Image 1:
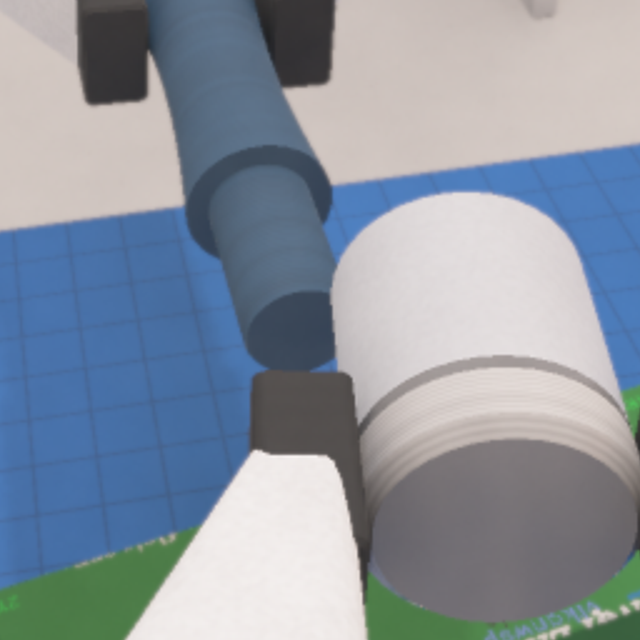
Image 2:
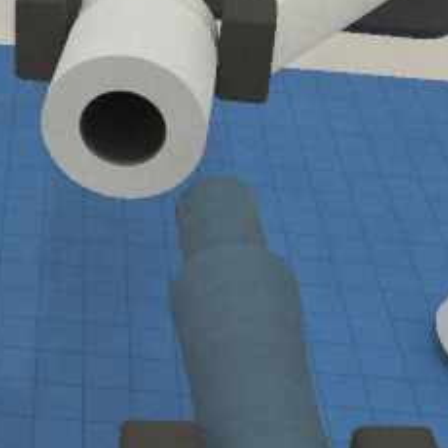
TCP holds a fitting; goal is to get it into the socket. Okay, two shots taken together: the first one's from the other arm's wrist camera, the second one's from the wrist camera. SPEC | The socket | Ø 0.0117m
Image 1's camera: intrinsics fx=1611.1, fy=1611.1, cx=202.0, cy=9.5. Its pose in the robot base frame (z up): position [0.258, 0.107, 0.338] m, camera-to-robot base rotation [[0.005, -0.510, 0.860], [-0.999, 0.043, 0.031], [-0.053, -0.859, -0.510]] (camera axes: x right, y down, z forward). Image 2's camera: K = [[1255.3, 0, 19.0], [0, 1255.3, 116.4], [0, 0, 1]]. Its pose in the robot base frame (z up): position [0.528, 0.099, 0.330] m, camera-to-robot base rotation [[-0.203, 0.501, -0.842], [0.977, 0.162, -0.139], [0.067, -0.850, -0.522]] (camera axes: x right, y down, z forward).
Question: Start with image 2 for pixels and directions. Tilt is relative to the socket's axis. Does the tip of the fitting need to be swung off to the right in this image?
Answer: Yes.
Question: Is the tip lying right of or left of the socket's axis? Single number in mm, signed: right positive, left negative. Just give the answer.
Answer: 14.9
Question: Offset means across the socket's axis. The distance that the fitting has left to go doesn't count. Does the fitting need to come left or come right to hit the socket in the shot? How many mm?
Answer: Left, 14.9 mm
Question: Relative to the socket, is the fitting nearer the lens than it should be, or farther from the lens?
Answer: Farther
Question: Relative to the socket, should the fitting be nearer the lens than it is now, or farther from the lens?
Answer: Nearer
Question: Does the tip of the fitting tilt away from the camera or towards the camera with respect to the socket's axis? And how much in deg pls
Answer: 1.8° away
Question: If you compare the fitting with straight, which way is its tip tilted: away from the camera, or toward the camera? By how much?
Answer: Away from the camera, 1.8 degrees
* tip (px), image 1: (300, 332)
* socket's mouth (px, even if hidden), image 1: (456, 292)
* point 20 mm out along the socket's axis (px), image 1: (431, 166)
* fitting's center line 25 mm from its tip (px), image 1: (251, 180)
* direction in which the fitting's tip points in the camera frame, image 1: [0.17, 0.52, -0.84]
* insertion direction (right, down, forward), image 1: [0.00, 0.51, -0.86]
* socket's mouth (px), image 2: (122, 129)
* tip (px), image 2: (215, 207)
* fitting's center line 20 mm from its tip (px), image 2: (232, 295)
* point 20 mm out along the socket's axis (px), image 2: (101, 207)
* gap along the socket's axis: 4.0 mm
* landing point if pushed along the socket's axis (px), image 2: (217, 192)
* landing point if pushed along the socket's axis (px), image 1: (302, 360)
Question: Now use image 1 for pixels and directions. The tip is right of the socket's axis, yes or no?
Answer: no
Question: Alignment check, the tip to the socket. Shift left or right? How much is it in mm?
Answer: 15.4 mm right
